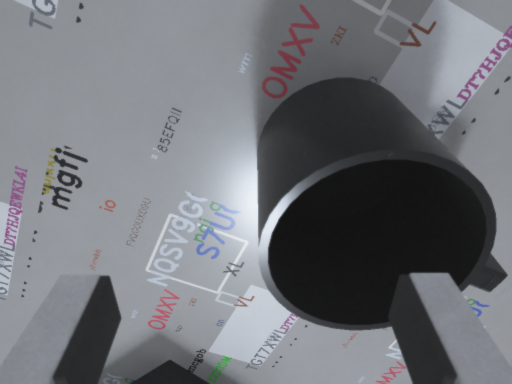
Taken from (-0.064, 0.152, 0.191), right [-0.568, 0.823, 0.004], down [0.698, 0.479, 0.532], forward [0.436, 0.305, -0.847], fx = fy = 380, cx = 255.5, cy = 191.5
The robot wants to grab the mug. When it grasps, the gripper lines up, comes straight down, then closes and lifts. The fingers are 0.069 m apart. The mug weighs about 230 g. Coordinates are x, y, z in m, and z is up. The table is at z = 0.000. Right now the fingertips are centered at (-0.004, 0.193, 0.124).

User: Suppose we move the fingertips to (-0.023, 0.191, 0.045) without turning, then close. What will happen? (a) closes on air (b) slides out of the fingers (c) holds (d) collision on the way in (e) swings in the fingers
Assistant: d

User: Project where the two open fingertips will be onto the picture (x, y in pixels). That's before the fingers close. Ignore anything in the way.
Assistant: (191, 117) and (362, 117)

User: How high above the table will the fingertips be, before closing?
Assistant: 0.045 m
